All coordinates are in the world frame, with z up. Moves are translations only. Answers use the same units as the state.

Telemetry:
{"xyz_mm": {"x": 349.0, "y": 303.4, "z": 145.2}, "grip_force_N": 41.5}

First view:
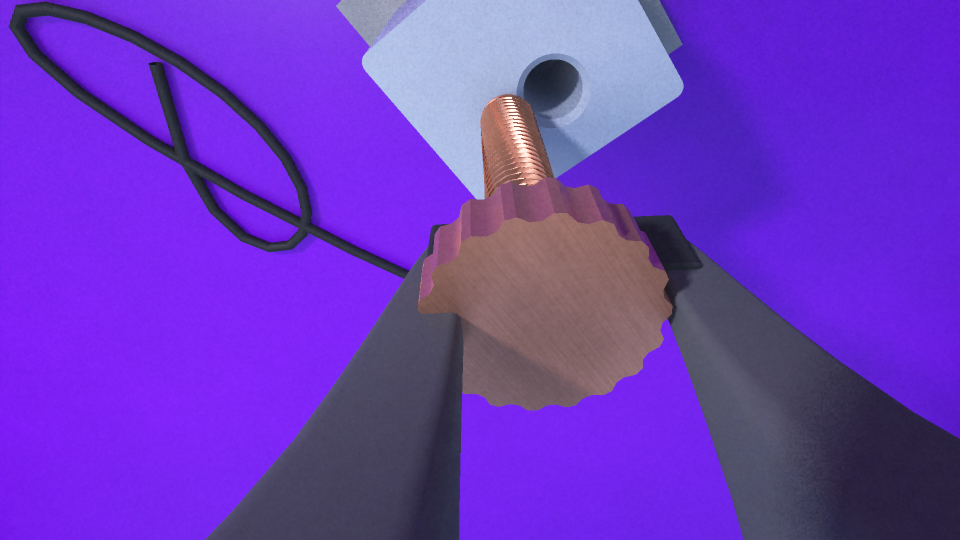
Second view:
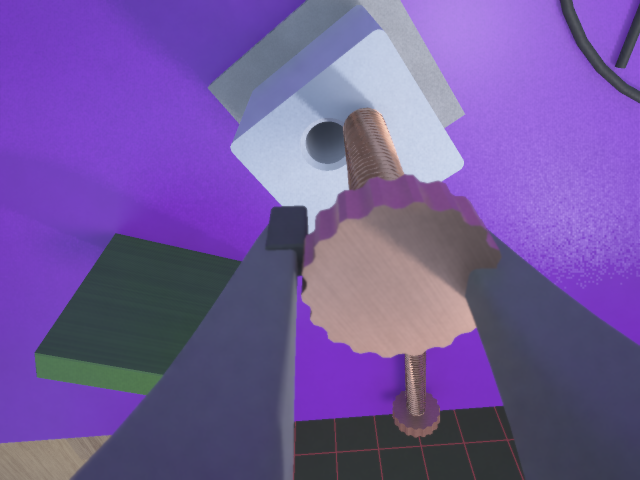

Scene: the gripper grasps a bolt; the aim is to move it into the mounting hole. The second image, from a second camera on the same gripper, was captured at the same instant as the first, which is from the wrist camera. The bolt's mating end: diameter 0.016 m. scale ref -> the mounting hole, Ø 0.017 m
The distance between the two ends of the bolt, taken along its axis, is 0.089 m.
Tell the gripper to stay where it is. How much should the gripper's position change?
{"x": 0.0, "y": 0.0, "z": 0.0}
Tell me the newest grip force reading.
41.5 N
